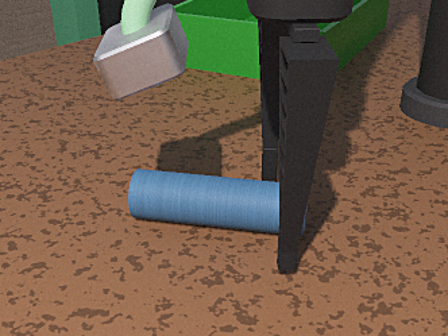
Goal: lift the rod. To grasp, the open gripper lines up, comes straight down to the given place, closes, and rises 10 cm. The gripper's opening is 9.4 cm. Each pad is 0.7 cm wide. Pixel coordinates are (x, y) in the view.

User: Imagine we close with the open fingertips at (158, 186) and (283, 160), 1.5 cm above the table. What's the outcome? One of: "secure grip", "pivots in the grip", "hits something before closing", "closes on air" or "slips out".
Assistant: hits something before closing
